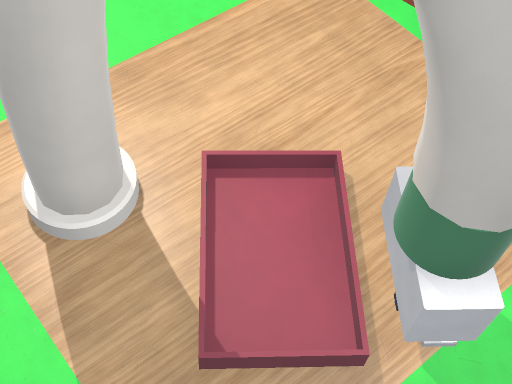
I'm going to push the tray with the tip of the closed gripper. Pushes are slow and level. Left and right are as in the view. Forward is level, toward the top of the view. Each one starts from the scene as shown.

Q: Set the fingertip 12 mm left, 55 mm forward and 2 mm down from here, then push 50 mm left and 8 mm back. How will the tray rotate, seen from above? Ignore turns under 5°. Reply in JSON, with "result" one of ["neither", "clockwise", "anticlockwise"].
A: {"result": "neither"}

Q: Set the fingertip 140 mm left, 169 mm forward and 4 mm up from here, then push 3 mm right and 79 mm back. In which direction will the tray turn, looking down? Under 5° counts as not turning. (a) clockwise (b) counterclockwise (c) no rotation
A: b

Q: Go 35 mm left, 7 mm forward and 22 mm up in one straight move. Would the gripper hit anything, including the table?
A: No

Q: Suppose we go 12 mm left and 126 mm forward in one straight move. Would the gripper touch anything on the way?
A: No.

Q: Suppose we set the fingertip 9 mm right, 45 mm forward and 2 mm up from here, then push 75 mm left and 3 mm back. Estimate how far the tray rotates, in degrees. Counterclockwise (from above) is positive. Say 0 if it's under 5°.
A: 0

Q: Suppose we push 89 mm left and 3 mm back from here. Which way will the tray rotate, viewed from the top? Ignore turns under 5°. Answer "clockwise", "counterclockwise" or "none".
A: clockwise

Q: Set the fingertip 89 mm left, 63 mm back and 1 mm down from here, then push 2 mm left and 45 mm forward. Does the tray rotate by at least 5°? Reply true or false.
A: false

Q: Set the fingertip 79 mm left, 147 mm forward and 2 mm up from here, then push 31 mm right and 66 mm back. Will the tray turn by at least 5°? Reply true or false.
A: true

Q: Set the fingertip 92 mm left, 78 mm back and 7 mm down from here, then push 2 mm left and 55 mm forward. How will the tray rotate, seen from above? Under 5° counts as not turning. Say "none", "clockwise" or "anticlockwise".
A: none

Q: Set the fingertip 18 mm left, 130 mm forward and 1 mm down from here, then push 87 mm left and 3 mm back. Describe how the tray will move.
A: It slides, and turns counterclockwise by about 30° (seen from above).
